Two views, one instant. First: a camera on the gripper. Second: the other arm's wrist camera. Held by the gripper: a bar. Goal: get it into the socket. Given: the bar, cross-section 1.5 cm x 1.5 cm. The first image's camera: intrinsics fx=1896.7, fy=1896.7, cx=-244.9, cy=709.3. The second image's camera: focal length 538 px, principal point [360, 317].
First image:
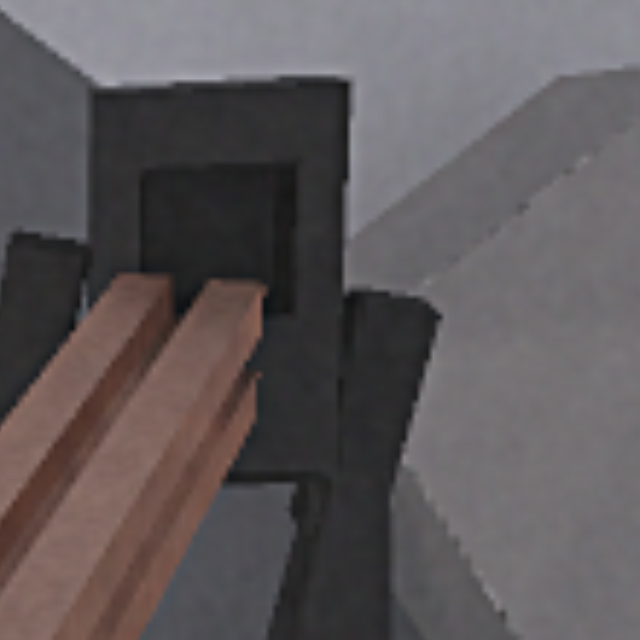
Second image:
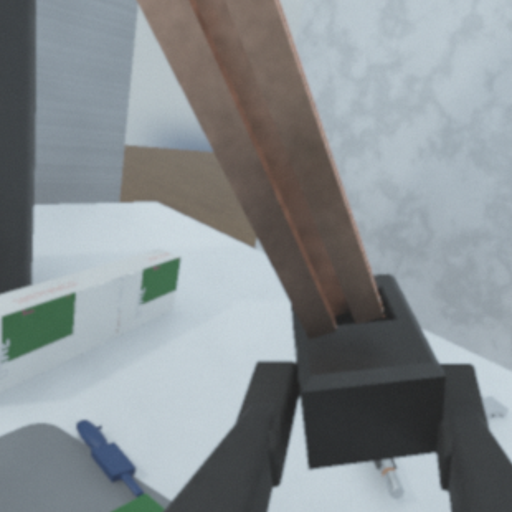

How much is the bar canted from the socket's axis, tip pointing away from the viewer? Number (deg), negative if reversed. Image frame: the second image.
14.6
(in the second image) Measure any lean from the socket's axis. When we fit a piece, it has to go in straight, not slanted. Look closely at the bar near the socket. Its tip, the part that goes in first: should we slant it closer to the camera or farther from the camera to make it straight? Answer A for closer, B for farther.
A
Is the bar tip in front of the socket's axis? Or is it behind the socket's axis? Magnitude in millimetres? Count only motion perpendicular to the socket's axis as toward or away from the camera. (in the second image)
In front, 10 mm
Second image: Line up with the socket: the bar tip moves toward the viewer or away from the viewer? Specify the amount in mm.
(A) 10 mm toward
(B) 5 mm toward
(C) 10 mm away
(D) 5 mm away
C
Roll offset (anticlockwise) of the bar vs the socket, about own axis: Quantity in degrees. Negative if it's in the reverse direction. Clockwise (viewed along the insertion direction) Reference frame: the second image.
-2.7
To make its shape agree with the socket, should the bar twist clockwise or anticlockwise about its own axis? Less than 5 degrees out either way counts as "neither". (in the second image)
neither
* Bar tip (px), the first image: [187, 346]
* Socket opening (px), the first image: [219, 244]
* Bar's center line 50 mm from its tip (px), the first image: [48, 563]
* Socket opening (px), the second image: [352, 304]
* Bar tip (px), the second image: [341, 302]
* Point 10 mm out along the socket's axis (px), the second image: [351, 263]
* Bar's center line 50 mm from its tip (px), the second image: [234, 44]
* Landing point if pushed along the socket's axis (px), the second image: [342, 328]
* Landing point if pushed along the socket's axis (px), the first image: [183, 337]
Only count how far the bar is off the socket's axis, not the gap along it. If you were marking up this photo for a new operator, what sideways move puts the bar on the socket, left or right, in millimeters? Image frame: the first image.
Right, 3 mm
